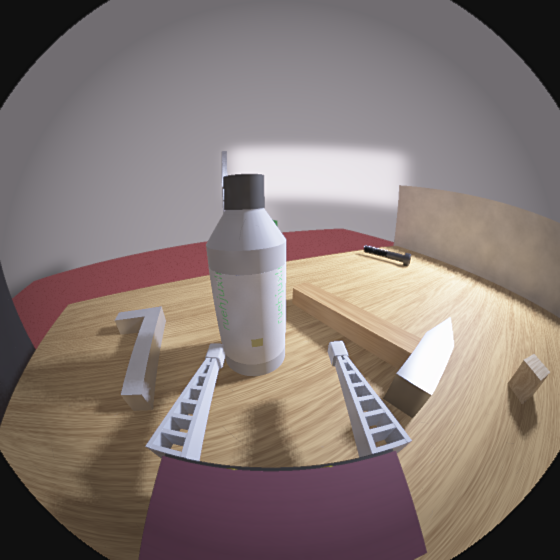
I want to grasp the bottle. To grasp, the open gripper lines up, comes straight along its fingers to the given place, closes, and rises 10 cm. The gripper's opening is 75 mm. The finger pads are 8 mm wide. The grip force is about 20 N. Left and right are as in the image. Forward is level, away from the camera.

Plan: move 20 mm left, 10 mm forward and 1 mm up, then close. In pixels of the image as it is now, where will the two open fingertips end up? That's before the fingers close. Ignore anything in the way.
(203, 337) and (299, 338)

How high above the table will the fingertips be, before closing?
37 mm

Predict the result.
A finger catches its edge, and pushes it aside.

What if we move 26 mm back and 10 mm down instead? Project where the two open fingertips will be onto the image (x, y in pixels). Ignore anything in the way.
(219, 384) and (333, 383)

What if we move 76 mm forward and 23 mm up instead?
(239, 278) and (315, 277)

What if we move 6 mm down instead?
(226, 354) and (327, 353)

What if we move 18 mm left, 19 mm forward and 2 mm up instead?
(209, 330) and (302, 330)
